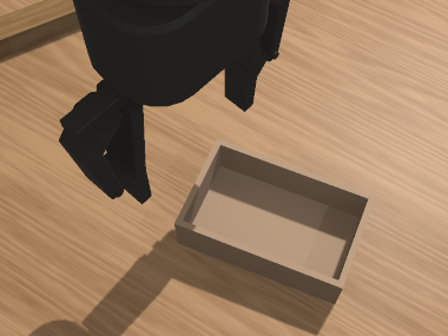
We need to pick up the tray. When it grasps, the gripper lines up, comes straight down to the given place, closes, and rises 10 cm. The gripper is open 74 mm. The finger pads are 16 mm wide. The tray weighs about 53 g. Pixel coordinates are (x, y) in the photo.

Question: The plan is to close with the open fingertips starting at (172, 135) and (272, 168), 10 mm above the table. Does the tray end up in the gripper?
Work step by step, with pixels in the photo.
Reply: Way in: a finger hits the tray at (270, 162).
Answer: No.
